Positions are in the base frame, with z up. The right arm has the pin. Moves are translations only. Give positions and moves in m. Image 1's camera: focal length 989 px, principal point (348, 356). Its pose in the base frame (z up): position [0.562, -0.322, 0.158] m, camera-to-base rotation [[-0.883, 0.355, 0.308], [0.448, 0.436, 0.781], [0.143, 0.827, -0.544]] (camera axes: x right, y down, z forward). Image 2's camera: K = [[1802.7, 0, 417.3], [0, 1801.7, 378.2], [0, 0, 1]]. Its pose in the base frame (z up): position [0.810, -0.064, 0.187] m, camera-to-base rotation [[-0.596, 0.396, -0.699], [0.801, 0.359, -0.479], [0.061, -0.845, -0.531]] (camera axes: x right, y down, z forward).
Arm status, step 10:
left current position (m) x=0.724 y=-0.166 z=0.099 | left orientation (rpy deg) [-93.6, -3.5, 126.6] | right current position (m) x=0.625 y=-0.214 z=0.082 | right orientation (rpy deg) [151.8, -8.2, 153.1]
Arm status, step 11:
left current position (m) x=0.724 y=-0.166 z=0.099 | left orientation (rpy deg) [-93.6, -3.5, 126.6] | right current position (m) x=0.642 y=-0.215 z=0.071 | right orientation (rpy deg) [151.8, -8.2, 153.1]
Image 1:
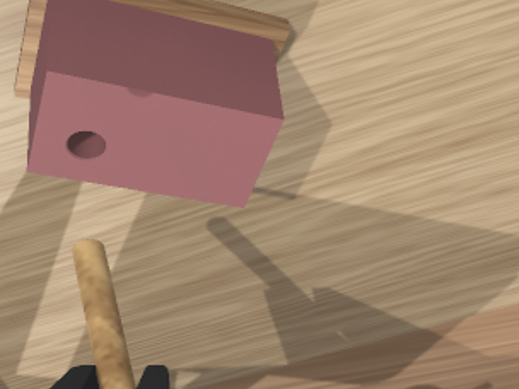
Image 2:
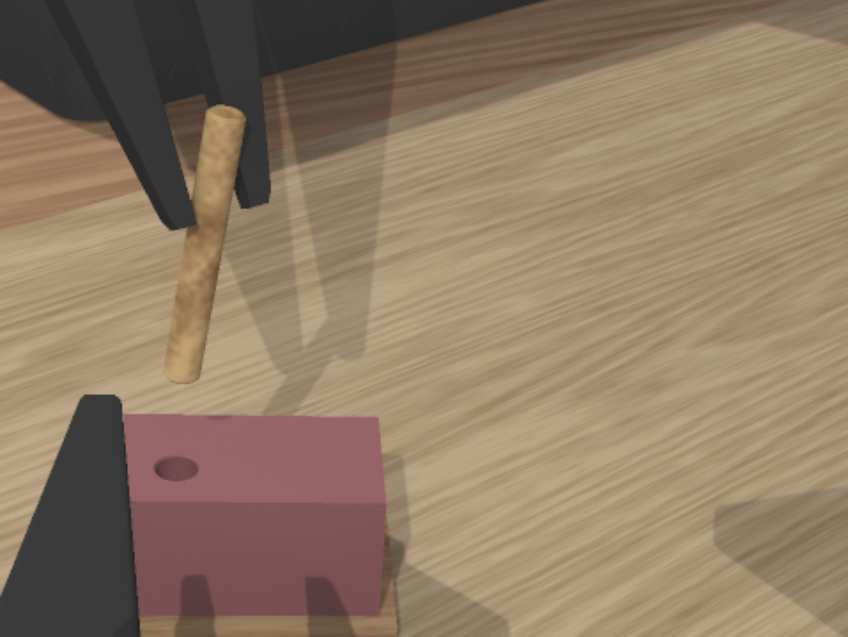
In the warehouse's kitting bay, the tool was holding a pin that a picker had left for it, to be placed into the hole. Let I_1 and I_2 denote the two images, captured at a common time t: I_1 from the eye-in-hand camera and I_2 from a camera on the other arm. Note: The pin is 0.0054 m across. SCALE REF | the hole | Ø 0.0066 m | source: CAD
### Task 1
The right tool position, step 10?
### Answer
x=0.625 y=-0.214 z=0.082

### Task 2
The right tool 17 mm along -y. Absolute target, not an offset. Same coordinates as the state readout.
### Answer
x=0.642 y=-0.232 z=0.071

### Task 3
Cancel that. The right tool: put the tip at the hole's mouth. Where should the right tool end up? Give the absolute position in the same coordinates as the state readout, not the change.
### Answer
x=0.639 y=-0.219 z=0.052
